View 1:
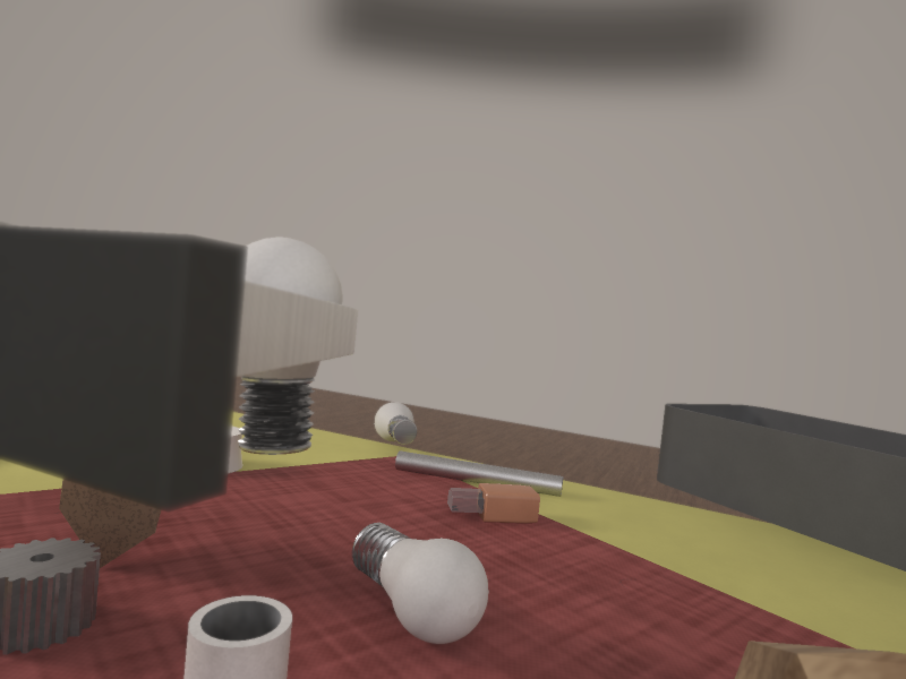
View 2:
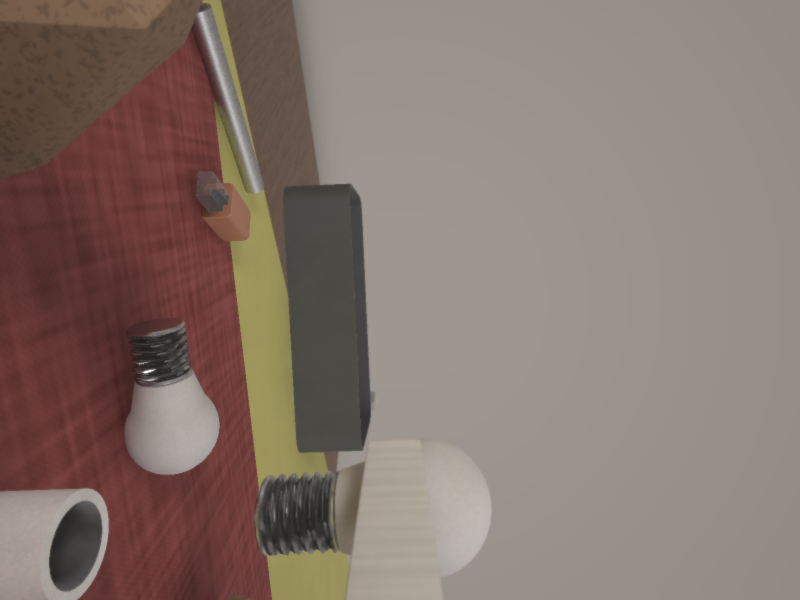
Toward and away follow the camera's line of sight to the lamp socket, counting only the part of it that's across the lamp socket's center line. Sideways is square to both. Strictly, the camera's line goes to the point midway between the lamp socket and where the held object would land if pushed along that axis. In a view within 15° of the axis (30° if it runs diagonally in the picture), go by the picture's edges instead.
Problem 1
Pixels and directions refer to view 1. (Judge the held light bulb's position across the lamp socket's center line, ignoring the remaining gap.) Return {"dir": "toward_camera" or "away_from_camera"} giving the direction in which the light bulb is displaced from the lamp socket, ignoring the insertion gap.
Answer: {"dir": "away_from_camera"}

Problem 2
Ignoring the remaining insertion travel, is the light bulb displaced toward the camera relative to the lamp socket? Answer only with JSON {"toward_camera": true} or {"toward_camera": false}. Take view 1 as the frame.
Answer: {"toward_camera": false}

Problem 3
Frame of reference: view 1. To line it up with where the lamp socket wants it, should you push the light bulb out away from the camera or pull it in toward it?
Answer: Pull in

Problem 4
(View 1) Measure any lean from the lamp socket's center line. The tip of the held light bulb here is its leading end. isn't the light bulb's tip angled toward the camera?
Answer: yes

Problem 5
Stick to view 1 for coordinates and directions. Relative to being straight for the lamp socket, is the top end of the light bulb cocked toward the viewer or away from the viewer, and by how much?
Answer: Away from the viewer, 2.0°

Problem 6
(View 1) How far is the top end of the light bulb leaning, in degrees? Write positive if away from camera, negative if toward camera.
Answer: +2.0°

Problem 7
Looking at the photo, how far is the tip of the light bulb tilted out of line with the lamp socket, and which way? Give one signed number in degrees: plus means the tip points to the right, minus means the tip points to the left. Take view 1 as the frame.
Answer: 2.8°

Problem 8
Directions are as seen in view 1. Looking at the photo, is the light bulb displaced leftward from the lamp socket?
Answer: No

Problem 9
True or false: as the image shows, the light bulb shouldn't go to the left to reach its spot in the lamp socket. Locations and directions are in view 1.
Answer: False

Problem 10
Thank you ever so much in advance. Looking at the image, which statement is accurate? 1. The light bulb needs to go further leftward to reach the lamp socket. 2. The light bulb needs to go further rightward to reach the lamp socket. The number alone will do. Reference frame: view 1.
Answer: 1
